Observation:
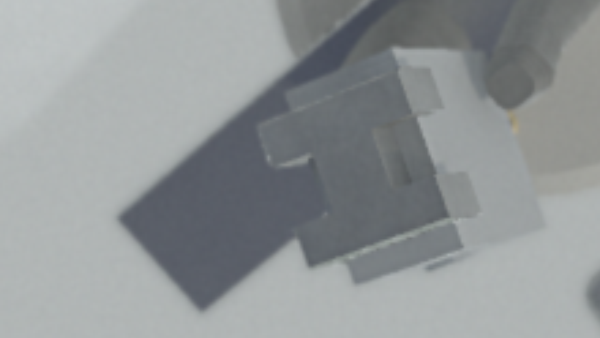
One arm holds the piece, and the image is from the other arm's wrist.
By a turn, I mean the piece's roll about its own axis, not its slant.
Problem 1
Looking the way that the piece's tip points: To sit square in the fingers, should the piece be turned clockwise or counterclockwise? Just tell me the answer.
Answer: Clockwise
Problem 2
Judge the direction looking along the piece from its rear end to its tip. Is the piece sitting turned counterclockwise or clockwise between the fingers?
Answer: Counterclockwise
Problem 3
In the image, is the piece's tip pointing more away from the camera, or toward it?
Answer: Toward
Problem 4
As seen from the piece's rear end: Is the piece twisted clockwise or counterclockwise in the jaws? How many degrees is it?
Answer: 18° counterclockwise
